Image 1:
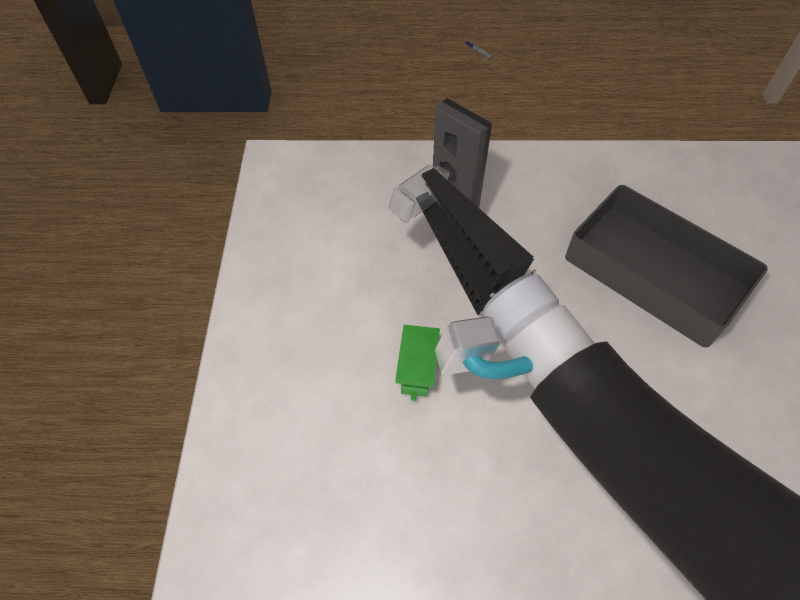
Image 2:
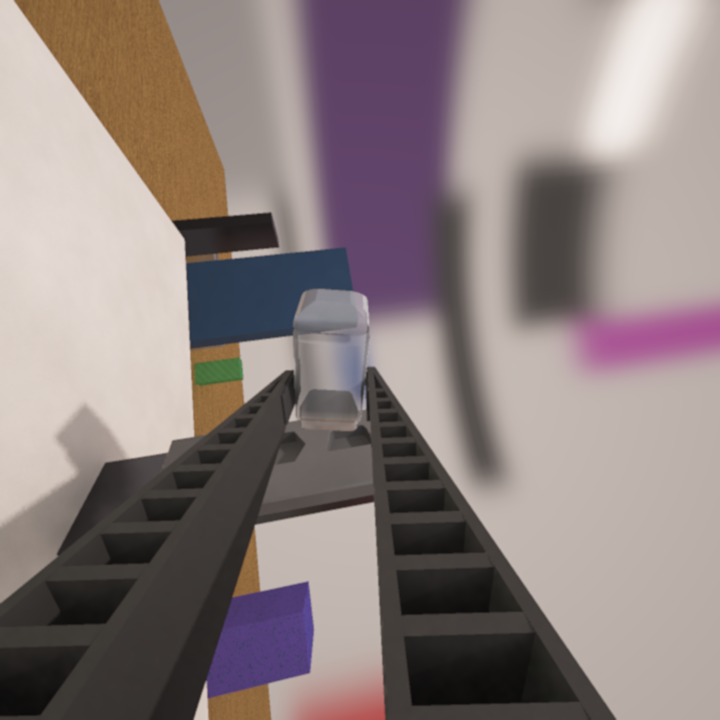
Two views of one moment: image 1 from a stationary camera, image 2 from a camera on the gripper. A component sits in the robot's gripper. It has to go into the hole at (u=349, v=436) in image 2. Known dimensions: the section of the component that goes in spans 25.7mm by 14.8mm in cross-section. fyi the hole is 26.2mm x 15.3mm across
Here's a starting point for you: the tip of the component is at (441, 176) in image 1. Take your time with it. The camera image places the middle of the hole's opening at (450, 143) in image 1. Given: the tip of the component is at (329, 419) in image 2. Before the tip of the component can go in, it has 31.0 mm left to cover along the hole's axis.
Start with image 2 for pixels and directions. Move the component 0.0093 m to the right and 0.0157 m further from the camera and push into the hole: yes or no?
No. Tilt the component's back end 7° to the left, pivoting on its tip. Turn it 9° anticlockwise, as seen from its back end. Then make that move, and slide it straight in.
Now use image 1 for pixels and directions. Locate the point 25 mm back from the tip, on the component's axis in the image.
(423, 189)
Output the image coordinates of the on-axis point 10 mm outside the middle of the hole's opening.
(443, 149)
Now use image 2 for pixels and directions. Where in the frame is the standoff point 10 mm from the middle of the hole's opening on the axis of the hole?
(347, 424)
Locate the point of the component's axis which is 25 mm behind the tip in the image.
(330, 377)
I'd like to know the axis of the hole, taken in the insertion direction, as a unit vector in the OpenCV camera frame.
[0.04, 0.81, 0.58]
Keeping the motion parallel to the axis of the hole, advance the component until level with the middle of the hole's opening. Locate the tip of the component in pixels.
(334, 461)
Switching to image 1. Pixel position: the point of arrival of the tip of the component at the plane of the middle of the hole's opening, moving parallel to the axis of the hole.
(462, 158)
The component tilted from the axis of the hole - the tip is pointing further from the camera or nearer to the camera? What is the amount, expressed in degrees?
Further, 6°
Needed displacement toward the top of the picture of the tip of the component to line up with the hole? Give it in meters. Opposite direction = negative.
0.0182
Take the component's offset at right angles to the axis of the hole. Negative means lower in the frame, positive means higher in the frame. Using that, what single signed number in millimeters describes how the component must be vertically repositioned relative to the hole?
+18.2 mm
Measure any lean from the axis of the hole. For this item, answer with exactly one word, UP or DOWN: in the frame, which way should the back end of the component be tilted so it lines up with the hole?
DOWN
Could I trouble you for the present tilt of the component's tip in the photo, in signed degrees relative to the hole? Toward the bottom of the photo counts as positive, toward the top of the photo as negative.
+4°
